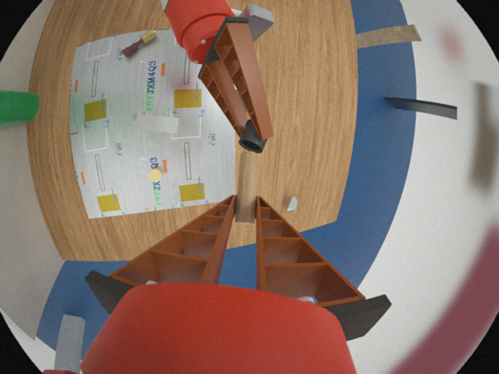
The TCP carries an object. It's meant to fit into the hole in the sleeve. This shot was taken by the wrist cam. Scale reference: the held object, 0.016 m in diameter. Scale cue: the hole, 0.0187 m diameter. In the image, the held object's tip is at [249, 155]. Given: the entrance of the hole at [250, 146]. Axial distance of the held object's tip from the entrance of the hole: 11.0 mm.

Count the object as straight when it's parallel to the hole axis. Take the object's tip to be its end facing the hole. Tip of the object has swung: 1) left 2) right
1

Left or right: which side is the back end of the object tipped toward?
Right

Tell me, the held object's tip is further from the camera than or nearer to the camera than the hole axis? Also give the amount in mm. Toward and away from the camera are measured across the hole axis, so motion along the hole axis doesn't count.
Can't tell exactly from this view: somewhere between 15.0 mm nearer and 4.0 mm nearer. I'd look again from closer, or from another side.

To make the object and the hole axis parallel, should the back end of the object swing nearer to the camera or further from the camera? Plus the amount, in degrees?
Further, 10 degrees

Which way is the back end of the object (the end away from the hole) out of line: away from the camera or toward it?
Toward it

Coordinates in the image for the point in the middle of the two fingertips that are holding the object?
[246, 202]

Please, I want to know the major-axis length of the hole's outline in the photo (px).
19 px

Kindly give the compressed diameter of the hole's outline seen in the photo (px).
7 px

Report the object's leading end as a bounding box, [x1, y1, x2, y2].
[240, 151, 258, 159]

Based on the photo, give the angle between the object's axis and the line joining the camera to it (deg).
62 degrees

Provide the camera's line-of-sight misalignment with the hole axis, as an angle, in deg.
67 degrees

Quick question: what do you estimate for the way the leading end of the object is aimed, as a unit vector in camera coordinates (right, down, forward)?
[0.06, -0.95, 0.30]

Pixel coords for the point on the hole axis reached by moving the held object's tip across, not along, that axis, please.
[245, 156]

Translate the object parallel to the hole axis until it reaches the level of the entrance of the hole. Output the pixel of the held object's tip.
[253, 145]
